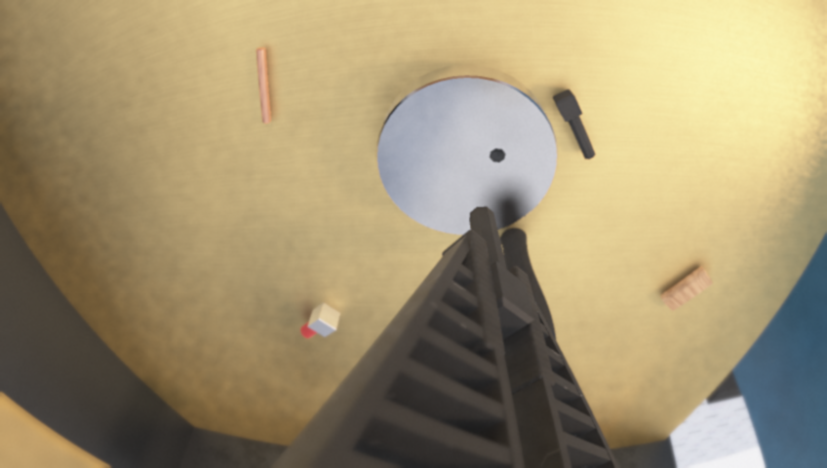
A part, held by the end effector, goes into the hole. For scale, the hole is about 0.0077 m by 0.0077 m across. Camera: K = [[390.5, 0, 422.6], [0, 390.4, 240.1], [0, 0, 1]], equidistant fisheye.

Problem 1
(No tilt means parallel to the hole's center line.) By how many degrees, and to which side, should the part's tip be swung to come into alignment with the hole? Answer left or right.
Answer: 4 degrees, right
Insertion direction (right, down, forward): [0.07, -0.65, 0.75]
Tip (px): (481, 216)
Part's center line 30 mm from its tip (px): (495, 294)
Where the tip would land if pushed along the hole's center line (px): (470, 107)
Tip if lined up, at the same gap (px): (518, 278)
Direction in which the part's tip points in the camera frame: [0.02, -0.60, 0.80]

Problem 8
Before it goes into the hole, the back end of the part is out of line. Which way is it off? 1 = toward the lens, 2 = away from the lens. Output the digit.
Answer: 1

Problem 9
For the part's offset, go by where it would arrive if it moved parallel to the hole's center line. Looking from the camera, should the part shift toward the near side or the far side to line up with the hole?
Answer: Far side

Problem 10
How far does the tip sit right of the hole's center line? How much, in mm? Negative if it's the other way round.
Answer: -8.7

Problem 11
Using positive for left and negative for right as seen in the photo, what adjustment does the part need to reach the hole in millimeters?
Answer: -8.7 mm
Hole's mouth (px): (497, 155)
